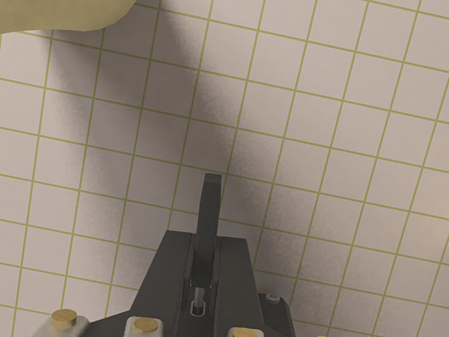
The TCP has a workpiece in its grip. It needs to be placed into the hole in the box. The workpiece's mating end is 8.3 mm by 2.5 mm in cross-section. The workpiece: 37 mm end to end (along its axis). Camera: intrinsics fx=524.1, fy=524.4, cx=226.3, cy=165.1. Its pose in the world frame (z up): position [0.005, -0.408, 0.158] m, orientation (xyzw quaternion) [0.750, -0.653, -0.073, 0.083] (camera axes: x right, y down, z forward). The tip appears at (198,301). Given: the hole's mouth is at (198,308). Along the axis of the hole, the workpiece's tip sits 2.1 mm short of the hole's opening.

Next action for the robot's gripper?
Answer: It's lined up and straight, so push it straight in.
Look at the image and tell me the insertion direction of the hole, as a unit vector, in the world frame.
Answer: [-1.00, -0.02, 0.00]
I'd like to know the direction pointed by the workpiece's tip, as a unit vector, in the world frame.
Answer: [-1.00, -0.02, 0.00]
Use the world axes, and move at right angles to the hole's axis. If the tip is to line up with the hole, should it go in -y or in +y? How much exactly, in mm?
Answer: 0.0 mm
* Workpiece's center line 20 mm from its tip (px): (206,237)
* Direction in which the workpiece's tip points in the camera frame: [-0.12, 0.97, 0.22]
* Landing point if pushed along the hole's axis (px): (198,307)
